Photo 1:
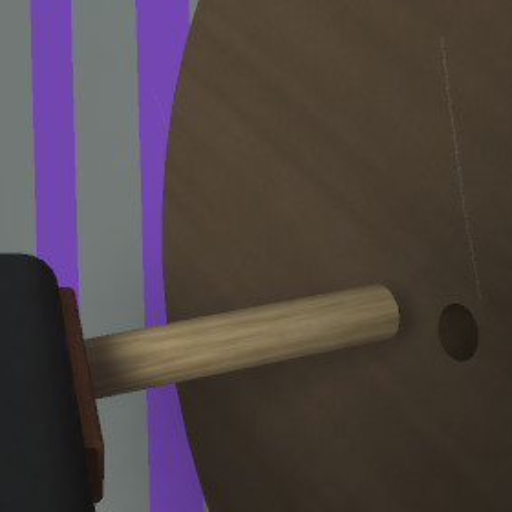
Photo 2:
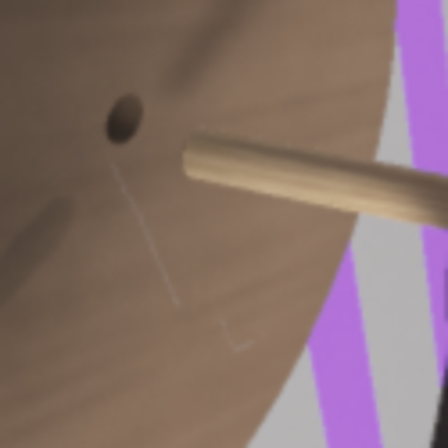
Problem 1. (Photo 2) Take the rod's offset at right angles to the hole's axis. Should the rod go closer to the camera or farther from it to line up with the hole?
Closer
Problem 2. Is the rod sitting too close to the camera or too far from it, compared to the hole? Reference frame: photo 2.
Too far
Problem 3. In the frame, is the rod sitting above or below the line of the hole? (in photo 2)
Below
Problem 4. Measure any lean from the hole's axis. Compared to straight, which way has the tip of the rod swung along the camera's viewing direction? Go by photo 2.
Away from the camera
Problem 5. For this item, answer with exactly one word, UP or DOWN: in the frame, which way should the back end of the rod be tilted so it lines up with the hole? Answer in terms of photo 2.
DOWN
